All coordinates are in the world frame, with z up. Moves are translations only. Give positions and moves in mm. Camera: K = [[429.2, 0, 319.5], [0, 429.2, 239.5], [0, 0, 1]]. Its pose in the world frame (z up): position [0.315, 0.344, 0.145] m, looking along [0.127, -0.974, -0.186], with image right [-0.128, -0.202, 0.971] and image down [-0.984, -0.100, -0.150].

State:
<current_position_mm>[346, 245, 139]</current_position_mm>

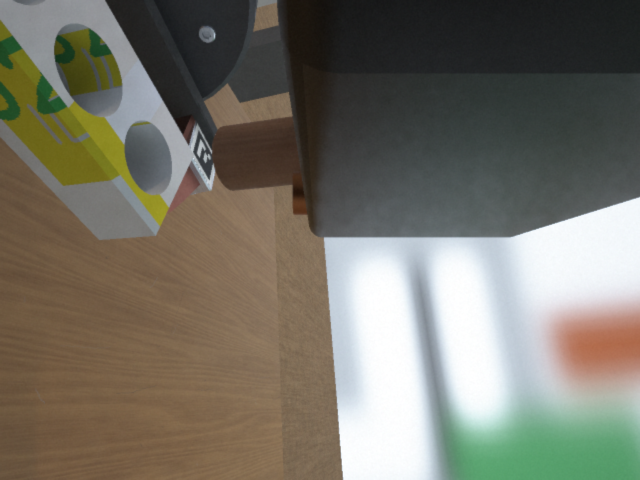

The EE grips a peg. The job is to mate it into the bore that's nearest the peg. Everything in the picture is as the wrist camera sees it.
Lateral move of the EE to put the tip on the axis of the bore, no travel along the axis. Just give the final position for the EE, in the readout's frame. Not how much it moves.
[346, 252, 139]
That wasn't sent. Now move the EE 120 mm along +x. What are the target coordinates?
[466, 245, 139]
